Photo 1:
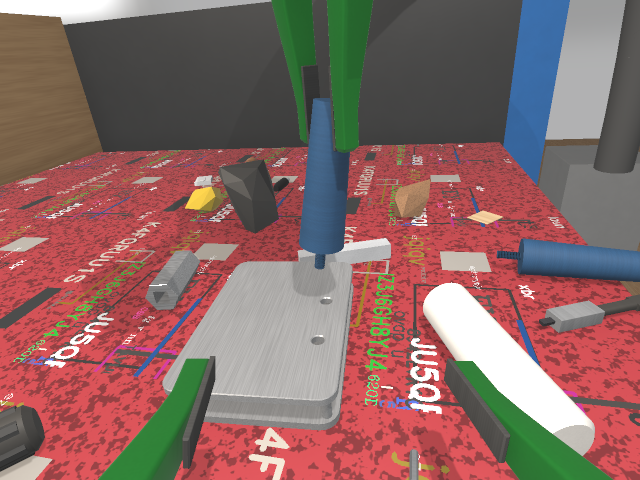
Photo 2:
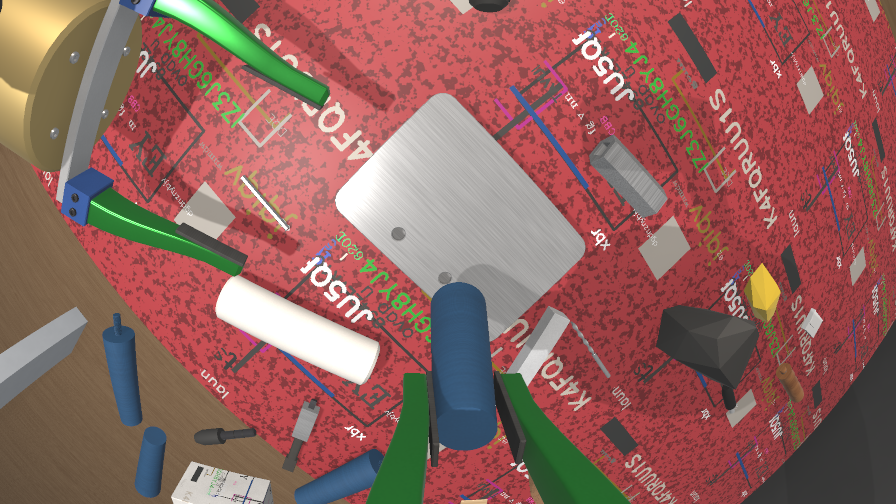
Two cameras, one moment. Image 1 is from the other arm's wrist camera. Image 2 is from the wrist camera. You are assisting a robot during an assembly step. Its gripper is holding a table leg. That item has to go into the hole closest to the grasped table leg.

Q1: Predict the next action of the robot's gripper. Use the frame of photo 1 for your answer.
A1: Tilt the table leg's tail end 8 degrees to the left, pivoting on its tip. Shift the table leg 2.3 mm to the right and 3.5 mm toward the viewer. Then guide it straight in.
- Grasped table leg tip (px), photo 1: [319, 267]
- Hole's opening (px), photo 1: [326, 300]
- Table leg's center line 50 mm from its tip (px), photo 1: [326, 183]
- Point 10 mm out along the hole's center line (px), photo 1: [325, 286]
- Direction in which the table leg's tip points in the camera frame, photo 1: [-0.07, 0.90, 0.43]
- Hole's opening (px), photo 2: [445, 278]
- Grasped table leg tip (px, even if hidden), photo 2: [457, 292]
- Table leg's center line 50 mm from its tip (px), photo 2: [460, 352]
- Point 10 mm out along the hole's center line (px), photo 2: [446, 284]
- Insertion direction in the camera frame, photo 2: [-0.09, -0.25, 0.96]
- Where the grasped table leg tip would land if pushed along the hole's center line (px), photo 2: [452, 278]
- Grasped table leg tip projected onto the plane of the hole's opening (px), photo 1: [322, 297]

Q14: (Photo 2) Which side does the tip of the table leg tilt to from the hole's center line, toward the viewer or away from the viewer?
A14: Toward

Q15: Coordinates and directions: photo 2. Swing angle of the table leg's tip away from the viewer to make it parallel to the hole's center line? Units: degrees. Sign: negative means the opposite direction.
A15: 5
